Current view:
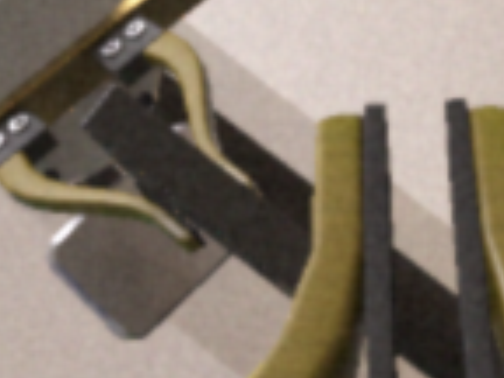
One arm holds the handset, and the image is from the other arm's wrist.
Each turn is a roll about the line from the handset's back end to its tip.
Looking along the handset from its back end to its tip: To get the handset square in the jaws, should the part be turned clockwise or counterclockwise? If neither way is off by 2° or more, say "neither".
counterclockwise

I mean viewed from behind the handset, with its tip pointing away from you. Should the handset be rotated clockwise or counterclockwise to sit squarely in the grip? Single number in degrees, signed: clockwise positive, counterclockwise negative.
-11
